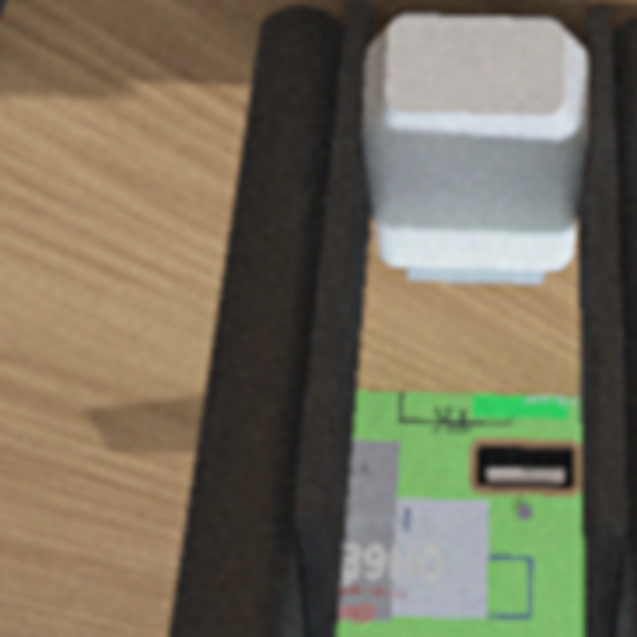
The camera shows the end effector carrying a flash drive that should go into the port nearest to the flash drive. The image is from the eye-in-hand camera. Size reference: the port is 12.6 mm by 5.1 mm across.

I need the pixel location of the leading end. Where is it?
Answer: (475, 256)
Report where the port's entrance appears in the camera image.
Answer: (525, 466)
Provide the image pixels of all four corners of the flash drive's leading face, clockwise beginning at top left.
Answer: (409, 229), (543, 232), (543, 284), (407, 280)
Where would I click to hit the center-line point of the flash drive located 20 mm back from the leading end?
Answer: (475, 183)
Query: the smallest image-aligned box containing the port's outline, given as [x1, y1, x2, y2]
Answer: [475, 444, 575, 489]
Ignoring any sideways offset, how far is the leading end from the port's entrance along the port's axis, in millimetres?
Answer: Hard to tell when looking along the axis: roughly 68 to 96 mm. A side view would settle it.
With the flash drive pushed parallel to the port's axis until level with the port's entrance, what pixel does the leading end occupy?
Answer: (475, 462)
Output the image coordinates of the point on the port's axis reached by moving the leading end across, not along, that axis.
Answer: (547, 263)
